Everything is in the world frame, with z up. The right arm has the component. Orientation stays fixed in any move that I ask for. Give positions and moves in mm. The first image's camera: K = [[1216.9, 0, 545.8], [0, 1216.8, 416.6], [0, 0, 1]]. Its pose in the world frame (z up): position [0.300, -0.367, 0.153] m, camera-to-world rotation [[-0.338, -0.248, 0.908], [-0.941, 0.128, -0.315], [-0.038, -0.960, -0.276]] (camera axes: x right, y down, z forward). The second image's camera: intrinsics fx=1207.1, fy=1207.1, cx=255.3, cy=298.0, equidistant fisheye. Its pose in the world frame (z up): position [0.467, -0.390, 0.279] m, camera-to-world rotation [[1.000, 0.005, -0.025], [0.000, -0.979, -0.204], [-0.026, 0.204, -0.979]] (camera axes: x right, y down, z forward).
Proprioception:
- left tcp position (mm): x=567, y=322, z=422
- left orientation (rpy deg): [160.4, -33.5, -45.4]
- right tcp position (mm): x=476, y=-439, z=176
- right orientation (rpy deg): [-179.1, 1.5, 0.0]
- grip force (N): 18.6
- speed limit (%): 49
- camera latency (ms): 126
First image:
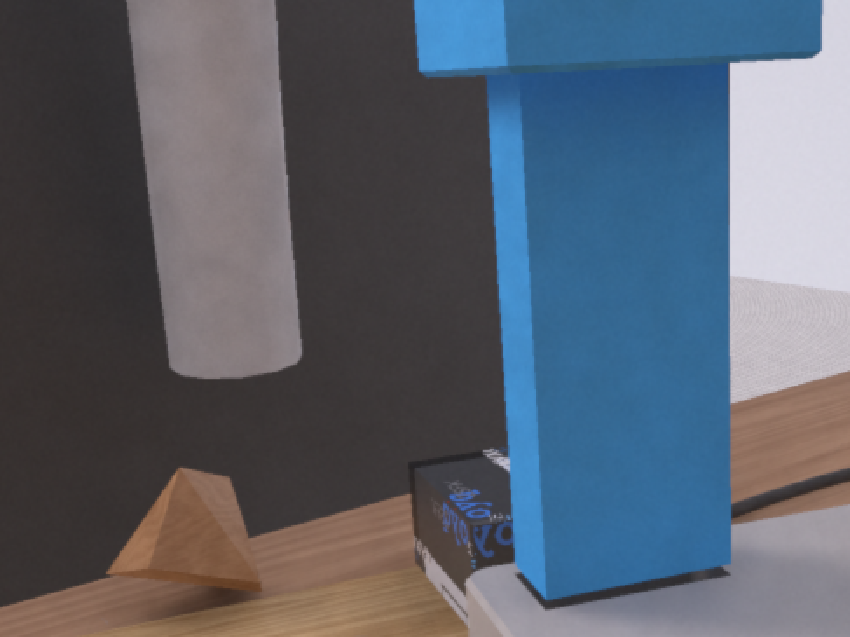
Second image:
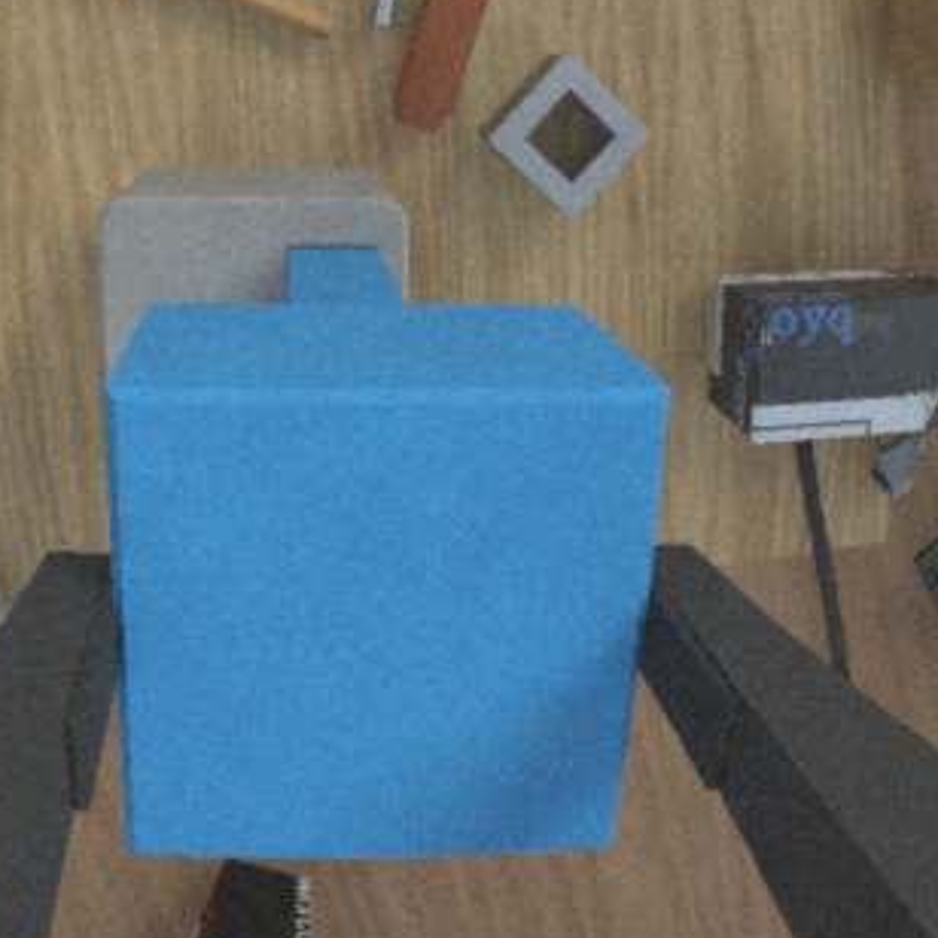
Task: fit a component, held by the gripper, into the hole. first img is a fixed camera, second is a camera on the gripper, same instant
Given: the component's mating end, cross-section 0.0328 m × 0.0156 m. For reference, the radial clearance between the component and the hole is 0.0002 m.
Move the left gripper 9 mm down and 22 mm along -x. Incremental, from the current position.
x=-22, y=0, z=-9
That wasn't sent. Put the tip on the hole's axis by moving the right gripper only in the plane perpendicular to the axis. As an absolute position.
x=476, y=-439, z=176
